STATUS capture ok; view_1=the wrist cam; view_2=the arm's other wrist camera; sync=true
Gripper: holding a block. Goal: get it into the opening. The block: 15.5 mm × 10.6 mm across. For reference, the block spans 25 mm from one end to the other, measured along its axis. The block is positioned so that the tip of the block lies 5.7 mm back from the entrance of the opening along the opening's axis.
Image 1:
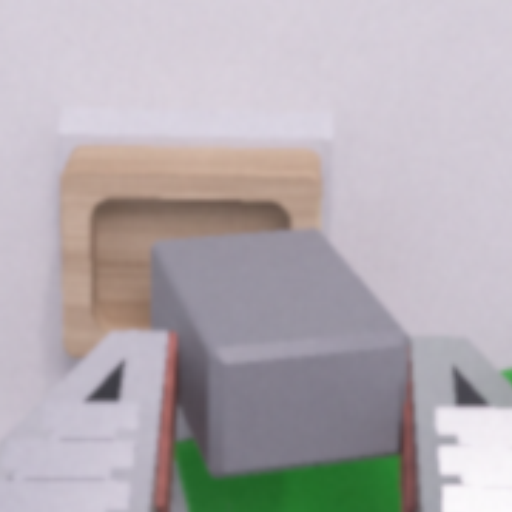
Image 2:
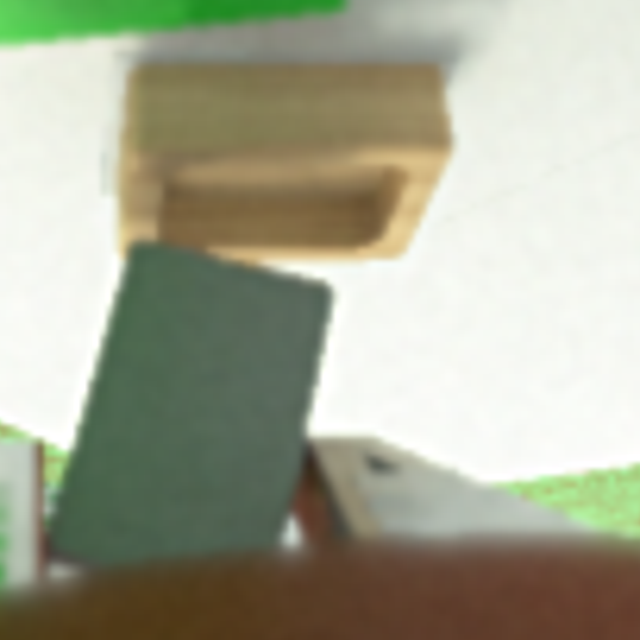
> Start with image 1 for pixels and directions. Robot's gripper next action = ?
Tilt the block's rear end 16° left and 3° away from the camera, pivoting on its tip. Shift the block 4 mm left and 1 mm away from the camera. Then guide it straight in.
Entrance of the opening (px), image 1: (190, 268)
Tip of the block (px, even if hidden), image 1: (234, 286)
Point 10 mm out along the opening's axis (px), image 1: (182, 311)
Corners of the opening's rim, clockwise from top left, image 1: (89, 197), (292, 200), (289, 337), (91, 334)
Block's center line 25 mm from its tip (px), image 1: (312, 408)
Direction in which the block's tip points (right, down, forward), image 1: [-0.28, -0.26, 0.92]
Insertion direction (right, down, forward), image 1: [-0.01, -0.28, 0.96]
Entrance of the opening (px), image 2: (279, 211)
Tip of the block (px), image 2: (227, 283)
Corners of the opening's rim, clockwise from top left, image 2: (166, 167), (416, 164), (379, 248), (153, 252)
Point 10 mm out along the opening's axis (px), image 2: (290, 331)
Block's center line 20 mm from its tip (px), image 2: (165, 536)
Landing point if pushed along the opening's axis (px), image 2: (223, 215)
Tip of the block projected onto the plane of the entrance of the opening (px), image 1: (237, 262)
